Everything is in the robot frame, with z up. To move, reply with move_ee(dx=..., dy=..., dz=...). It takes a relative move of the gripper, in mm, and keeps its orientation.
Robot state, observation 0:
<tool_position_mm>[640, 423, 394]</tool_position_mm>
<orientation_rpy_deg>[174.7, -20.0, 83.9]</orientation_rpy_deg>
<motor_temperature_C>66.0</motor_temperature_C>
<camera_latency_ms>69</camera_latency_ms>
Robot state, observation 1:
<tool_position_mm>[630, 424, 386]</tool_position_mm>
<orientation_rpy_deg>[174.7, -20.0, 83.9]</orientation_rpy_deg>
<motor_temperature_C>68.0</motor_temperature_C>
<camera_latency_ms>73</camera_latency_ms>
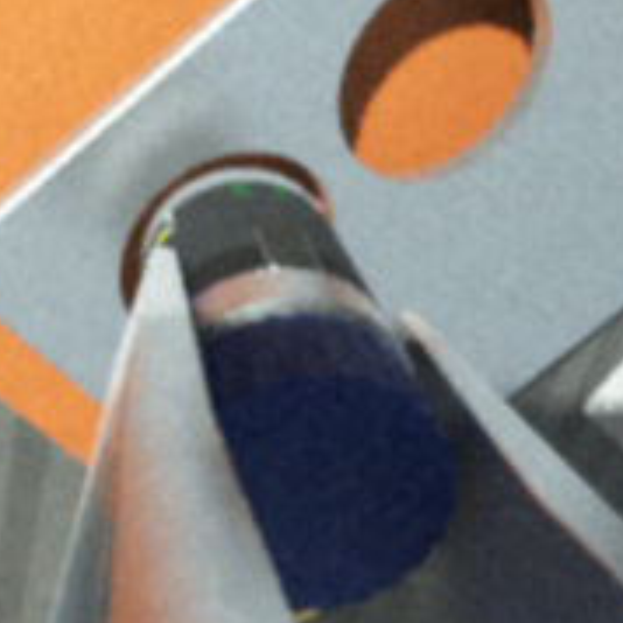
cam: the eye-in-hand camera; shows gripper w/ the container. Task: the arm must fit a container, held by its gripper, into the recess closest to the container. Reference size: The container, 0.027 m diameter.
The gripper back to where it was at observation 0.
move_ee(dx=10, dy=-1, dz=8)
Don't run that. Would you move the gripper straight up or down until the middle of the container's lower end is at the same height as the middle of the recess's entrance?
move_ee(dx=0, dy=0, dz=-10)
